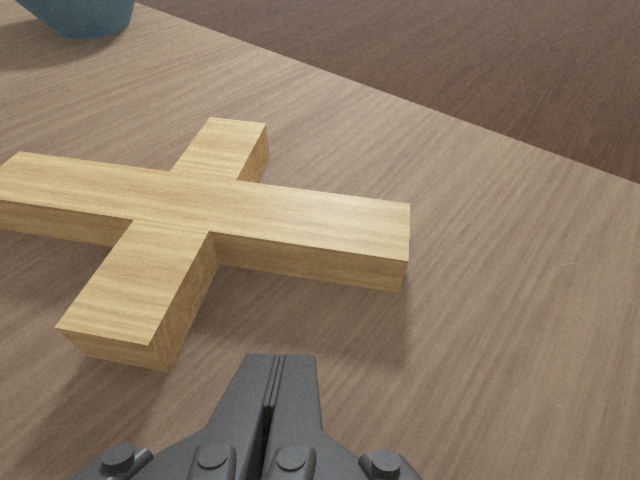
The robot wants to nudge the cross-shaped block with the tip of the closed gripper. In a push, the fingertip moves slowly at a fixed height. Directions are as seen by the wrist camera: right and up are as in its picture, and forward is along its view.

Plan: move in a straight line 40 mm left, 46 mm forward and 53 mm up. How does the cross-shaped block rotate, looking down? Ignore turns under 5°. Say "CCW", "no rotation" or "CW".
no rotation

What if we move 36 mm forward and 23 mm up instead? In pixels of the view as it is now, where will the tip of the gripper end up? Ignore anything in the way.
(291, 286)
